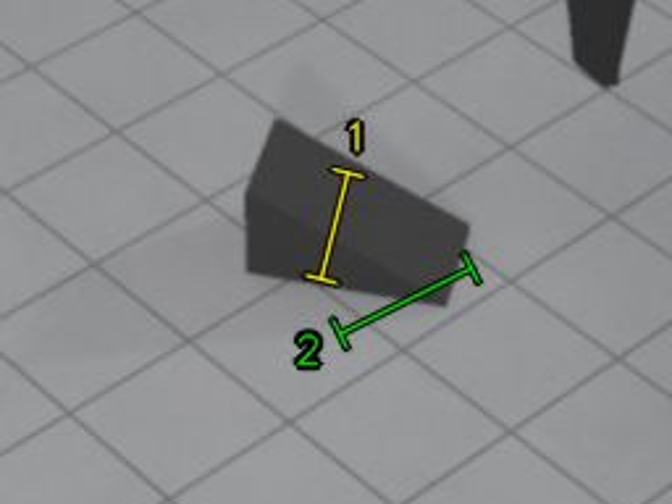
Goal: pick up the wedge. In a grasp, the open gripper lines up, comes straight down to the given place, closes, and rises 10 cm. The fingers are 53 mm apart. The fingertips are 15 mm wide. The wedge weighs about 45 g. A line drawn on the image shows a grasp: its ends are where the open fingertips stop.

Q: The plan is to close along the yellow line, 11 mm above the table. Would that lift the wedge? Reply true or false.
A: true
